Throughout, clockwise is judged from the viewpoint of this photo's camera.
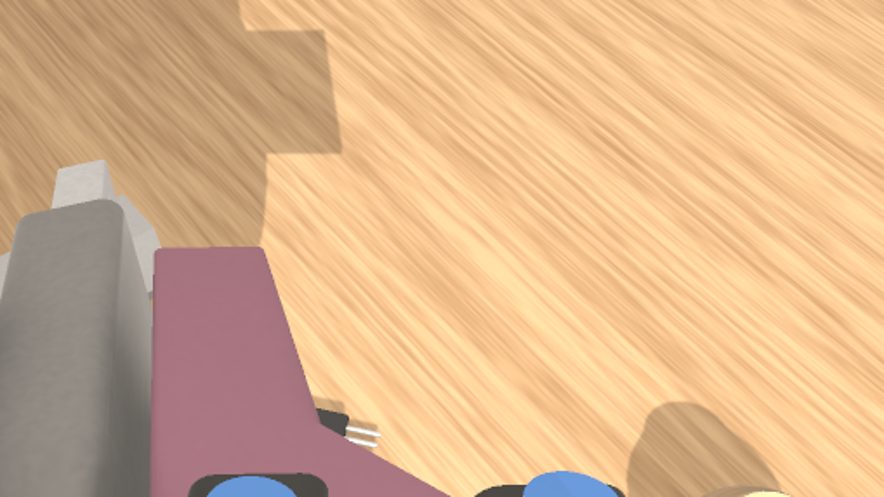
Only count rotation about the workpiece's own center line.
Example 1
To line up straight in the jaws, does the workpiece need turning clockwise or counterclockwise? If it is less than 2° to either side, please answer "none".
Clockwise
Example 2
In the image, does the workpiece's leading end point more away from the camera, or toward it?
Away
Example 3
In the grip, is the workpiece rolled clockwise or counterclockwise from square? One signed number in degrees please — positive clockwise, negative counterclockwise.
-12
